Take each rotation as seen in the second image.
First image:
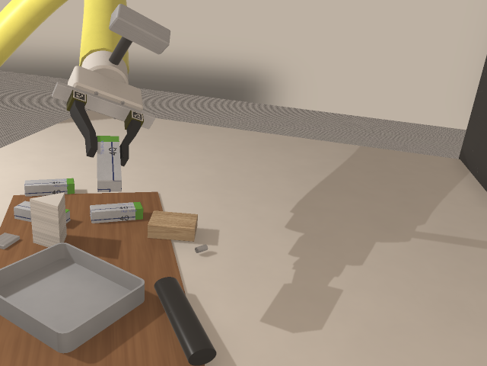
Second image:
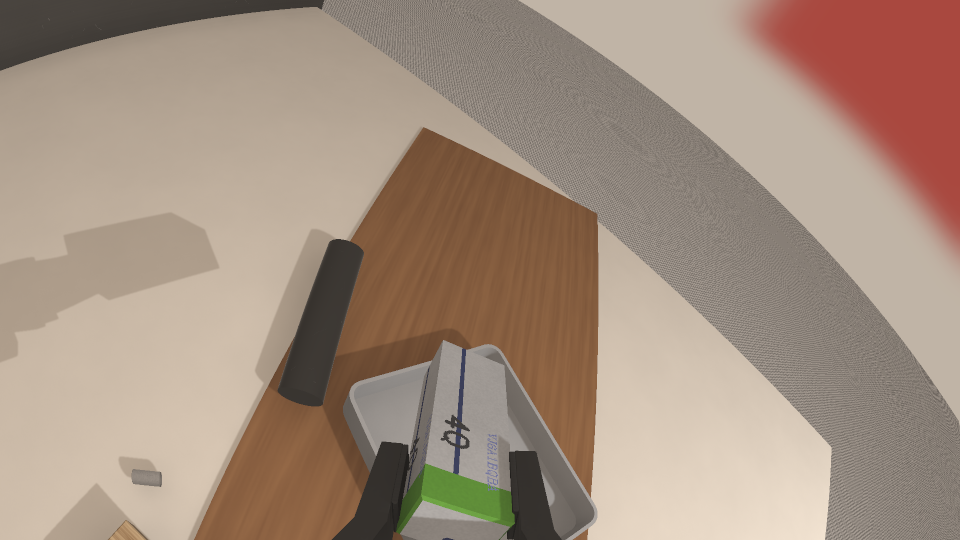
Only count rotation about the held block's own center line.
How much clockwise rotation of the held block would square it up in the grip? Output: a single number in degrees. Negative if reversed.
-22

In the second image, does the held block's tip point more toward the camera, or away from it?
Away
